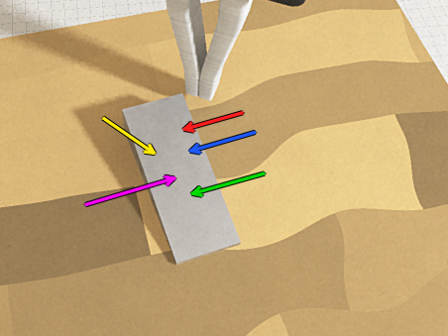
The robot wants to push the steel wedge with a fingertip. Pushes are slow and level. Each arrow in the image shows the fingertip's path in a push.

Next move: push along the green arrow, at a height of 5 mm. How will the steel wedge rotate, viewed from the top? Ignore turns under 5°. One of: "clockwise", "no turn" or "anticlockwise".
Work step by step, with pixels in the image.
The push goes from (263, 173) to (192, 193).
In the image, it goes mostly left.
The center of mass is at (172, 161).
The push's line passes below the center of mass.
Pushing left, below the center of mass, turns it clockwise.
Answer: clockwise
